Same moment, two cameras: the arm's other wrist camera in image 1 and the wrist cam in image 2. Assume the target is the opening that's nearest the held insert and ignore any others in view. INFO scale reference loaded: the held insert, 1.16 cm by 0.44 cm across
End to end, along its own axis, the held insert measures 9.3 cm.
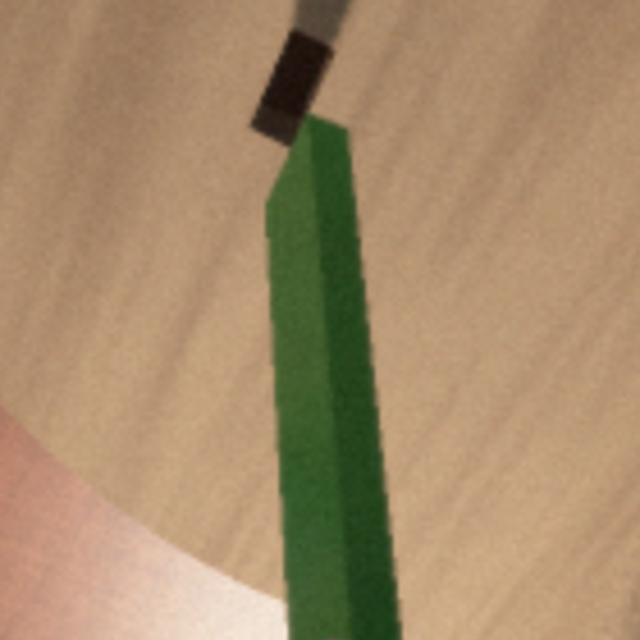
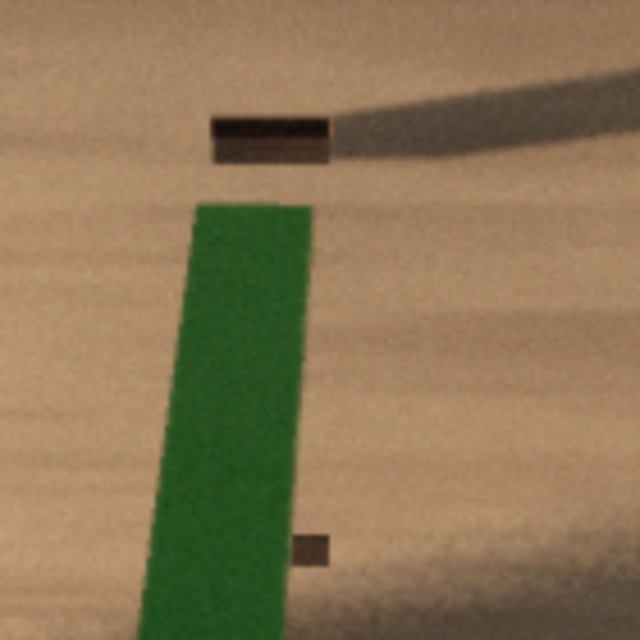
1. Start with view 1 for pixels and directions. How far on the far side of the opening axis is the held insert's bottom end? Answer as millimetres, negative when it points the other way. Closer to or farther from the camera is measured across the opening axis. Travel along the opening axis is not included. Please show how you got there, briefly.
View 1: tip at x=305, y=167, opening at x=291, y=90
View 2: tip at x=255, y=223, opening at x=270, y=141
Let g be the gap along the axis, d the offset away from view 1's camera, and s the offset to the right in view 1
s ≈ 3.0 mm
In view 1 it looks 6.7 mm out along the axis: 0.45 g + 0.89 d - 0.02 s = 6.7
In view 2 it looks -1.1 mm across the axis (right is positive): -0.96 d + 0.27 s = -1.1
Solving: g = 11.1 mm, d = 2.0 mm
Final answer: 2.0

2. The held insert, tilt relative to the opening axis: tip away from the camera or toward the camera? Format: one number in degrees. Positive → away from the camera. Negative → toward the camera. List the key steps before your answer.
Tip at x=305, y=167
50 mm back along its center line: x=334, y=532
If it were straight, that would be at x=242, y=480
The difference has a component of 36.5 px away from the camera
At about 9.23 px/mm, that's 36.5 / 9.23 = 4.0 mm
Its back end leans asin(4.0 / 50) = 5° that way, so its tip points toward the camera
Final answer: -5

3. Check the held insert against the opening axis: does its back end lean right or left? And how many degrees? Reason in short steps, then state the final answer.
Tip at x=305, y=167
50 mm back along its center line: x=334, y=532
If it were straight, that would be at x=242, y=480
The difference has a component of 102.5 px right
At about 12.32 px/mm, that's 102.5 / 12.32 = 8.3 mm
Its back end leans asin(8.3 / 50) = 10° that way, so its tip points left
Final answer: Right, 10°

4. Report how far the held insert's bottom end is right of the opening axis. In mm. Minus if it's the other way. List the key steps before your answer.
Tip at x=305, y=167, opening at x=291, y=90
Gap along the axis ≈ 10.9 mm
Pushed straight in, it lands at x=315, y=115
Its miss has a component of 29.1 px right
Scale that way ≈ 9.64 px/mm
Offset = 29.1 / 9.64 = 3.0 mm
Final answer: 3.0

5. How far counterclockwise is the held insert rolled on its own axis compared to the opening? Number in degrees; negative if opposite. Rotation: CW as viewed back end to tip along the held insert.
0

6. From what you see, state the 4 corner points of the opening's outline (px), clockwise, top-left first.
x=291, y=26, x=337, y=50, x=291, y=149, x=248, y=127

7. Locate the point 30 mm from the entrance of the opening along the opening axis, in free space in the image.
x=257, y=242

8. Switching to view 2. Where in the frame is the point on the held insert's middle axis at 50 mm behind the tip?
x=215, y=610

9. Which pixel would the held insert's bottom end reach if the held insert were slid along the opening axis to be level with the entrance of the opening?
x=258, y=173

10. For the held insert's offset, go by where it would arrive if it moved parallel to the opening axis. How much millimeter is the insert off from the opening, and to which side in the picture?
1.1 mm to the left
